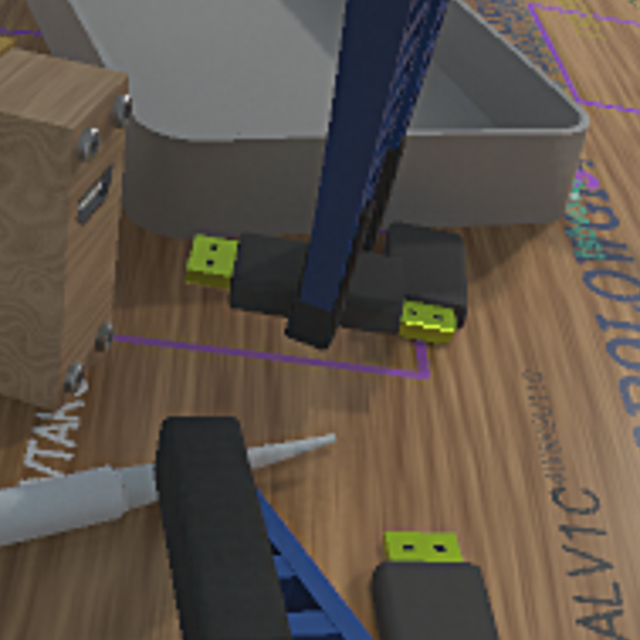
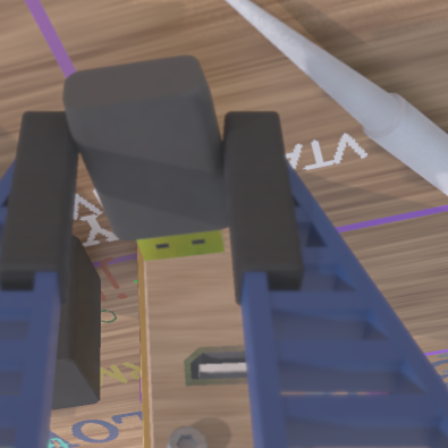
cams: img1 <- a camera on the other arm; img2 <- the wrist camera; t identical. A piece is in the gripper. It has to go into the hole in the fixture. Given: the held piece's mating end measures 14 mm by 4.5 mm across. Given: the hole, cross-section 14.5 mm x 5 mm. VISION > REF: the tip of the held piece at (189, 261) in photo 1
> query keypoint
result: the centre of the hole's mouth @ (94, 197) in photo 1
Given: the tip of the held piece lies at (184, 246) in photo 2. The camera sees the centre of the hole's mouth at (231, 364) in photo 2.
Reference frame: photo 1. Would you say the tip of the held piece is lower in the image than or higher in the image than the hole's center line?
lower
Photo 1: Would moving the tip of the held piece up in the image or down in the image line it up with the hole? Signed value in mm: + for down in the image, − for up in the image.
-7.0
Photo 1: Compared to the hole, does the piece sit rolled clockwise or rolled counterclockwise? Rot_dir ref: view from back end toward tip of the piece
clockwise
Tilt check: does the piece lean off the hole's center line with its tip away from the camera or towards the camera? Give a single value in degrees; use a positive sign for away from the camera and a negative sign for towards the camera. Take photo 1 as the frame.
-10
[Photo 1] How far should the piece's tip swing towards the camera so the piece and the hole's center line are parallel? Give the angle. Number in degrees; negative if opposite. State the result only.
-10
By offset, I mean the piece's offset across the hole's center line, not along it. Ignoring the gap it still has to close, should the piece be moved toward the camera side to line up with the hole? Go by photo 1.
Yes
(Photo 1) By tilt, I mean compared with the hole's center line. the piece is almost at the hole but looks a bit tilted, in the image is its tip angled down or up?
its tip is angled down.
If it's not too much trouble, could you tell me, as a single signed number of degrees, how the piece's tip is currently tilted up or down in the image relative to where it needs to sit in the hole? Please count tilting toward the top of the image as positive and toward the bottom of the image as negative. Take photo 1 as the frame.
-7°
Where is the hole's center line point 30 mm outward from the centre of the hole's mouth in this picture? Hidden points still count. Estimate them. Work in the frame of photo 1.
(244, 238)
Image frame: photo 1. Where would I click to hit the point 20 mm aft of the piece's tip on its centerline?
(289, 277)
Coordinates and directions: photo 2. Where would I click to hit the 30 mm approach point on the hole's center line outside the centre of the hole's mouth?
(244, 273)
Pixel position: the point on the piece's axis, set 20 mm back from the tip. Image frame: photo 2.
(162, 177)
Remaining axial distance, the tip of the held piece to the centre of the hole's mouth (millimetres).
17.8 mm
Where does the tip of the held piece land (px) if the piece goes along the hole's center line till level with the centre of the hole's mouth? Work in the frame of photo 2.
(181, 299)
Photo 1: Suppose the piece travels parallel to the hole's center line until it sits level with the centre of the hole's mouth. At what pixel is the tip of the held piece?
(106, 237)
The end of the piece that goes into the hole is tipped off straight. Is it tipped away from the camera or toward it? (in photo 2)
away
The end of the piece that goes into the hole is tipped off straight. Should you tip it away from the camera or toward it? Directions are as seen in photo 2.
toward
